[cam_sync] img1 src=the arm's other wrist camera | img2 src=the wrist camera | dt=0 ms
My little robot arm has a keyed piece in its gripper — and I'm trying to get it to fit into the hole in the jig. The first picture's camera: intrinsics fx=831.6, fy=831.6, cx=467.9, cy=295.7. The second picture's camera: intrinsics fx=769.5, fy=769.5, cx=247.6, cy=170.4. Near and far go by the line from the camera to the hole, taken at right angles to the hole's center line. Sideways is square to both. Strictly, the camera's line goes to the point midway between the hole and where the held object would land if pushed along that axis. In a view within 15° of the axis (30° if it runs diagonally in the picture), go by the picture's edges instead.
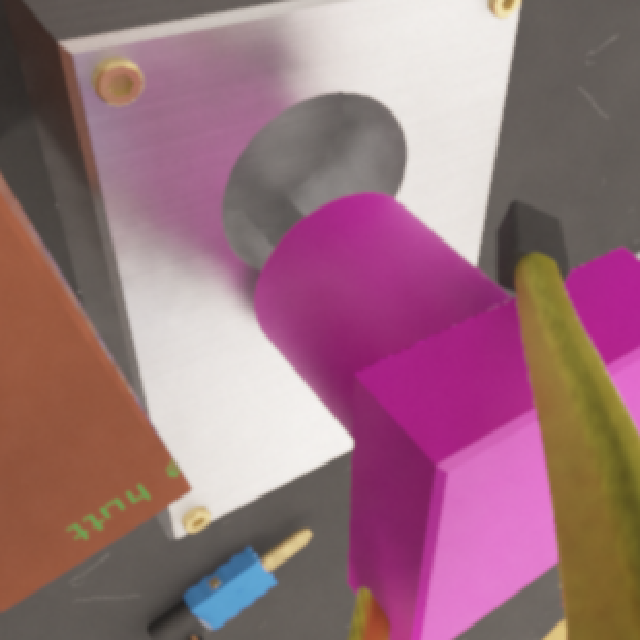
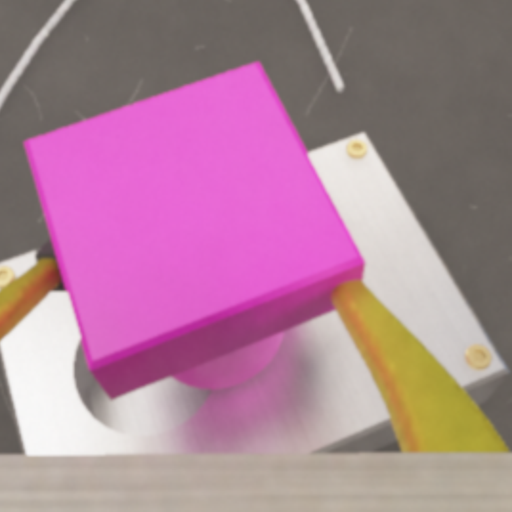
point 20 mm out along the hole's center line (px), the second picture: (132, 329)
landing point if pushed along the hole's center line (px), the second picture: (214, 322)
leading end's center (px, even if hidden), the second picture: (214, 319)
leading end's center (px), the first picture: (337, 272)
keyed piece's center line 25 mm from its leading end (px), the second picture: (203, 275)
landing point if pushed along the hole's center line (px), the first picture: (332, 267)
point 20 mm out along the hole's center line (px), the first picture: (388, 256)
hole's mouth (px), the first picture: (320, 188)

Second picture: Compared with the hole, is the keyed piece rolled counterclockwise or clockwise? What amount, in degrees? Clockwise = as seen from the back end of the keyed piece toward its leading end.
0 deg

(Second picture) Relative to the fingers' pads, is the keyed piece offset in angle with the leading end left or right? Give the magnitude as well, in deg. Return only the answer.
2 deg right
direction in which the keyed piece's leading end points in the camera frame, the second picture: [0.06, 0.54, 0.84]
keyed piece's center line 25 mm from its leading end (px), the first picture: (419, 355)
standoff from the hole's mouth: 1 mm

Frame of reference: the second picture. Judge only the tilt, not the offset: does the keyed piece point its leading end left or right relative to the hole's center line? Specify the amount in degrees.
1 deg right
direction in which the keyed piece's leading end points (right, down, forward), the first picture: [-0.63, -0.56, 0.54]

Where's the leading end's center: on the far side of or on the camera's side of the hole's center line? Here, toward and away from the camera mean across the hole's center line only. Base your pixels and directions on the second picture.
far side

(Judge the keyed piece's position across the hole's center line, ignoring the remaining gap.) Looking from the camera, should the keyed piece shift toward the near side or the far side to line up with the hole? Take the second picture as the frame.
Near side

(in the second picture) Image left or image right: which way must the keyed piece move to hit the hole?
Image left

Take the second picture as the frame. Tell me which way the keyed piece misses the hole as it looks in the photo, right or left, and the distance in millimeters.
Right, 18 millimeters
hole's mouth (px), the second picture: (146, 360)

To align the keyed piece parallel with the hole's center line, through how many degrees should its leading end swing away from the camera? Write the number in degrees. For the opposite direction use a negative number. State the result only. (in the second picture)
1
